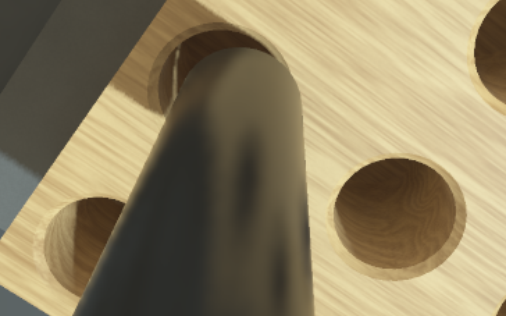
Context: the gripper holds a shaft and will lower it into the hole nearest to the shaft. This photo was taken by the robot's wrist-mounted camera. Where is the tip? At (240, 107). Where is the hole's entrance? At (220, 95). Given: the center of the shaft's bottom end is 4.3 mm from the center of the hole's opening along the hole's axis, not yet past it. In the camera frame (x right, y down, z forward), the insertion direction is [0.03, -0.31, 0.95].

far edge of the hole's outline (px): (206, 153)
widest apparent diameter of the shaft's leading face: 123 px
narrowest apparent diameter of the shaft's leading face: 117 px
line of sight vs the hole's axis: 17°
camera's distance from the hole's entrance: 16.7 cm
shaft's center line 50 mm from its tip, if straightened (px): (220, 207)
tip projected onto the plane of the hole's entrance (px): (241, 101)

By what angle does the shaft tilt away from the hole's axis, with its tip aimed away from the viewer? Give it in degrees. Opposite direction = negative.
0

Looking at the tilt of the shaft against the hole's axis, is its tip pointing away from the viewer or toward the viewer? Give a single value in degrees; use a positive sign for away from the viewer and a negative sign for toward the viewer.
0

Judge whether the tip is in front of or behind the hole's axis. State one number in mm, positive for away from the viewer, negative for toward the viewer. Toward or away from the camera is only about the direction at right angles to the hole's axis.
+0.3
